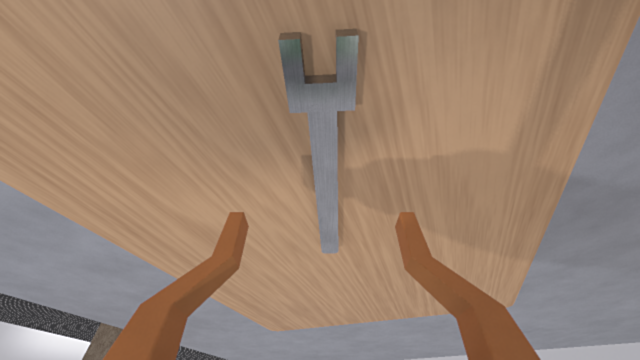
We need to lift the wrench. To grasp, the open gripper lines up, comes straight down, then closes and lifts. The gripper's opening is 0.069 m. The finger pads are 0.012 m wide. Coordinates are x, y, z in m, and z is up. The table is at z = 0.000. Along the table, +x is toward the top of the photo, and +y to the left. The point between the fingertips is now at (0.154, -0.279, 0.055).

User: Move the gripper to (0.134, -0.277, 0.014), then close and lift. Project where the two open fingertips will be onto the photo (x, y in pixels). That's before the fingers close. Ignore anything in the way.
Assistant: (264, 183) and (374, 183)

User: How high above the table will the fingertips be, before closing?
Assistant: 0.014 m

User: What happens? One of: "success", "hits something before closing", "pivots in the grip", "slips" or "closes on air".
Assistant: closes on air

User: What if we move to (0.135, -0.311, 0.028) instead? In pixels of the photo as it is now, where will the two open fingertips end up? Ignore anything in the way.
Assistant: (318, 200) and (437, 200)

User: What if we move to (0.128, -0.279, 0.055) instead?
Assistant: (256, 248) and (386, 249)
